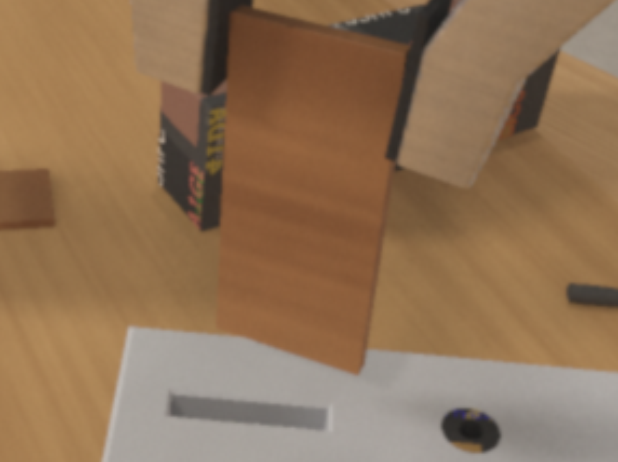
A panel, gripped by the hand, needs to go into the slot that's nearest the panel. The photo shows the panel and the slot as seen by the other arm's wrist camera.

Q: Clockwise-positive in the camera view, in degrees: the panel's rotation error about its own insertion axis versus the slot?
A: 22.1°
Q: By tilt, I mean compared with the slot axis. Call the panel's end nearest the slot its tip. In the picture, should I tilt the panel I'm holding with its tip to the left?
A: Yes
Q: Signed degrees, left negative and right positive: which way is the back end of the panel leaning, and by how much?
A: -2.1°
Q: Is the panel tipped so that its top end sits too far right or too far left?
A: left
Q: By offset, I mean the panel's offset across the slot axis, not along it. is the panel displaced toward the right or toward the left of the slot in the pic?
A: toward the right
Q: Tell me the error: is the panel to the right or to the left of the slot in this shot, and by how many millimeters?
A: To the right, 4.6 millimeters
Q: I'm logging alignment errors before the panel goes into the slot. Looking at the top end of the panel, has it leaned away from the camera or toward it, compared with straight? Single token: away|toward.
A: away
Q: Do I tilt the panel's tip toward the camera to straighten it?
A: No.
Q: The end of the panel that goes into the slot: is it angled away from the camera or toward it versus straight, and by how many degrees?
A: Toward the camera, 3.8°
